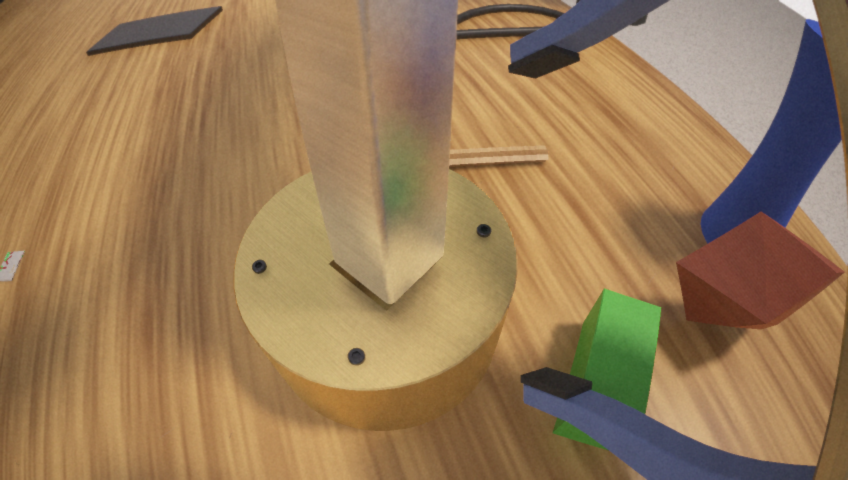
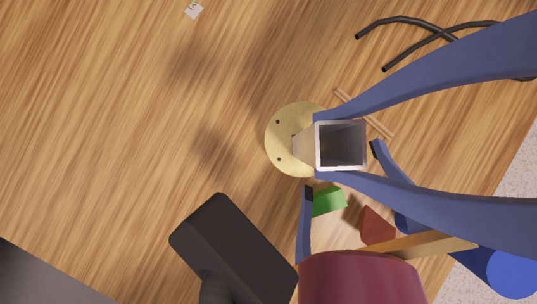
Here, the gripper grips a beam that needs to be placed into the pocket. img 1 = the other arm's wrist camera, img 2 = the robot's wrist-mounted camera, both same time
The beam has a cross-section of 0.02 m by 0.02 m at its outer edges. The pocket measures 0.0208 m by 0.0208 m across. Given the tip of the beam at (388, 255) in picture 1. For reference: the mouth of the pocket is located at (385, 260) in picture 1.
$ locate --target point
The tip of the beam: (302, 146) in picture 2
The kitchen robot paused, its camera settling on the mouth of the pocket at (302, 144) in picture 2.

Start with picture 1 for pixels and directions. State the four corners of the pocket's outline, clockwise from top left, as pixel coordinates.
(328, 264), (383, 217), (442, 257), (386, 310)

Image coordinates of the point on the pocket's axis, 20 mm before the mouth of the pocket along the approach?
(378, 207)

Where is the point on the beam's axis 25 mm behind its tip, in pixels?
(381, 182)

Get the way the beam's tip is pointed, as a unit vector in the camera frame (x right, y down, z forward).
[0.00, 0.62, 0.78]

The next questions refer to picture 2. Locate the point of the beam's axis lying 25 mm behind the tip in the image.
(306, 146)

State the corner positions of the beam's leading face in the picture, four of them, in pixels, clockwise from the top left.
(291, 136), (312, 135), (313, 156), (292, 157)

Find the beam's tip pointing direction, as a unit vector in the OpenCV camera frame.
[0.04, -0.02, 1.00]

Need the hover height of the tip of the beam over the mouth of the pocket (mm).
4.4 mm

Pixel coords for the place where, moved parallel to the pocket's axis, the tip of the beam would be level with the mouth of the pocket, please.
(302, 146)

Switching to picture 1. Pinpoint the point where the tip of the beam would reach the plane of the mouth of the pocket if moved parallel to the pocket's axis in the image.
(389, 266)

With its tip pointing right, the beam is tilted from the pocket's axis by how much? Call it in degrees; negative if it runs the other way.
0

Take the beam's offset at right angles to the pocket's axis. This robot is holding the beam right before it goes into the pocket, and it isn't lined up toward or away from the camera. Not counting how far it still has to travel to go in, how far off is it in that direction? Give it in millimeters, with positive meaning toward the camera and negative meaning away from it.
+1.9 mm

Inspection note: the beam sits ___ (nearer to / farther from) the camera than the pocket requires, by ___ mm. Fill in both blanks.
Nearer to, 1.9 mm

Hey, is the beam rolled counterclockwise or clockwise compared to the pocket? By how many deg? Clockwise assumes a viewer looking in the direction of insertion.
0 degrees

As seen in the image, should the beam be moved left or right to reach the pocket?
Left

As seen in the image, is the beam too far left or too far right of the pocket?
Too far right

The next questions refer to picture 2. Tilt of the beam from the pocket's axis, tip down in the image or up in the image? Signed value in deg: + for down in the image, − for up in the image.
-1
